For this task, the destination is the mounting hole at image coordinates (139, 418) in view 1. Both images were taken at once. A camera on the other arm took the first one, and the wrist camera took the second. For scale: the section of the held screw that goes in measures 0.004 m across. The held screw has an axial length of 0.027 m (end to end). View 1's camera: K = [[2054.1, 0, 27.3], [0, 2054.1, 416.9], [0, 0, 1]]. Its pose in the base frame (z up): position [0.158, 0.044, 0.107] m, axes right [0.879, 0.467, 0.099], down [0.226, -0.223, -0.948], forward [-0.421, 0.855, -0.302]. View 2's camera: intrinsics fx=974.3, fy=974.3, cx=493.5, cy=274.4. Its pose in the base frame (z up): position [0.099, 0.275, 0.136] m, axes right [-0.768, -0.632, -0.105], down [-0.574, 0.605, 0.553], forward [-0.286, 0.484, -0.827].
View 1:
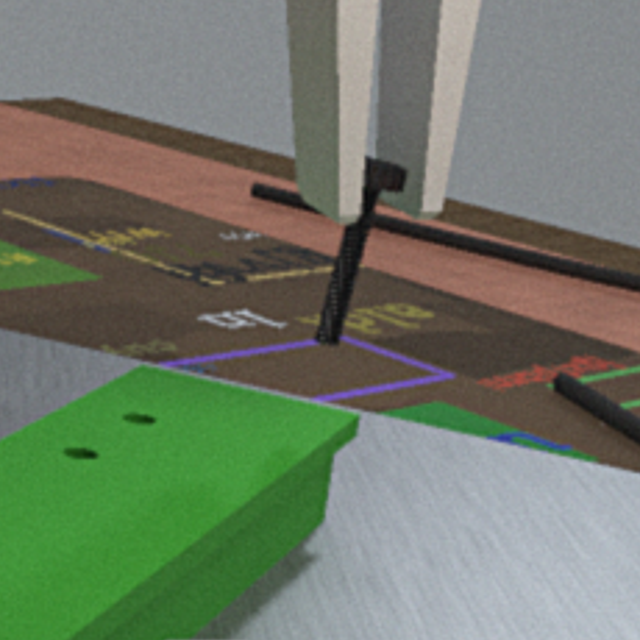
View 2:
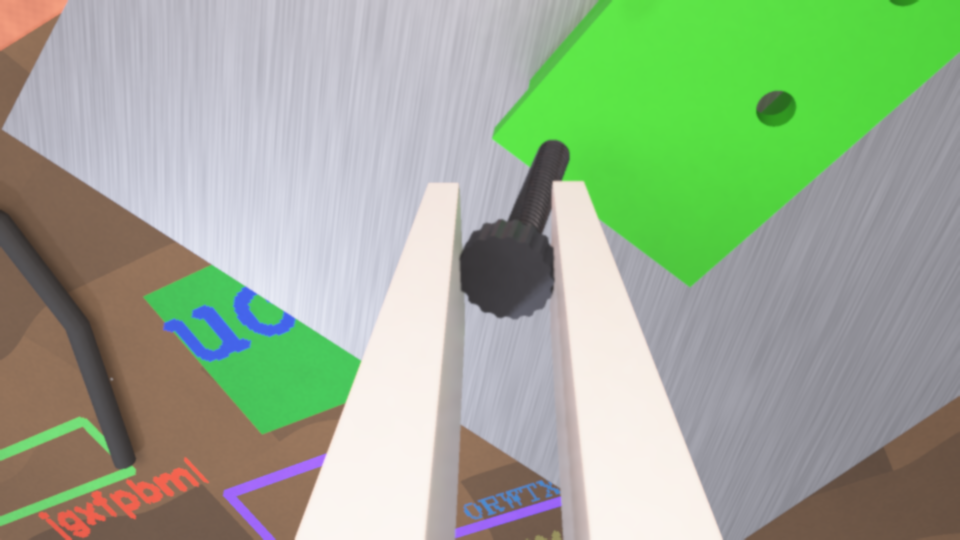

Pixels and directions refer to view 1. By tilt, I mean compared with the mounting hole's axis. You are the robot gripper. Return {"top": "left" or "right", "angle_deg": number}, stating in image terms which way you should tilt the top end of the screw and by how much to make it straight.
{"top": "left", "angle_deg": 6.6}

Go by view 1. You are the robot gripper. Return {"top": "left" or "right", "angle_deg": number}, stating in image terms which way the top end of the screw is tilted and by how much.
{"top": "right", "angle_deg": 6.6}

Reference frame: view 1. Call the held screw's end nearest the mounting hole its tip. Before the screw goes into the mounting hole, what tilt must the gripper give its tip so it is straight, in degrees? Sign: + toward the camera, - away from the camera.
-2.8°

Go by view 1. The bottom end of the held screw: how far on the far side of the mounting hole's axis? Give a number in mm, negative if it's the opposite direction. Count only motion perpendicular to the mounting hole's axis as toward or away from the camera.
10

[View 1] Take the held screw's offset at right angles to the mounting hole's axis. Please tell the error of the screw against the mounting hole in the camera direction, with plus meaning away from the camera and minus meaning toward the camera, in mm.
+10 mm
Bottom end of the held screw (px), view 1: (326, 342)
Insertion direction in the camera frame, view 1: [-0.10, 0.95, 0.30]
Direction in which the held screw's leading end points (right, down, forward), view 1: [-0.22, 0.94, 0.26]
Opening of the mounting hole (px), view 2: (776, 108)
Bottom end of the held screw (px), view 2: (554, 153)
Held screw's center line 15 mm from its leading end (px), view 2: (528, 217)
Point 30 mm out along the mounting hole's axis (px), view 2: (816, 234)
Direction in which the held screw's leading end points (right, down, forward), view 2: [0.23, -0.55, 0.80]
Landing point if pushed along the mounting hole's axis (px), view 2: (559, 111)
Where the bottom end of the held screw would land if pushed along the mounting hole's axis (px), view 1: (314, 421)
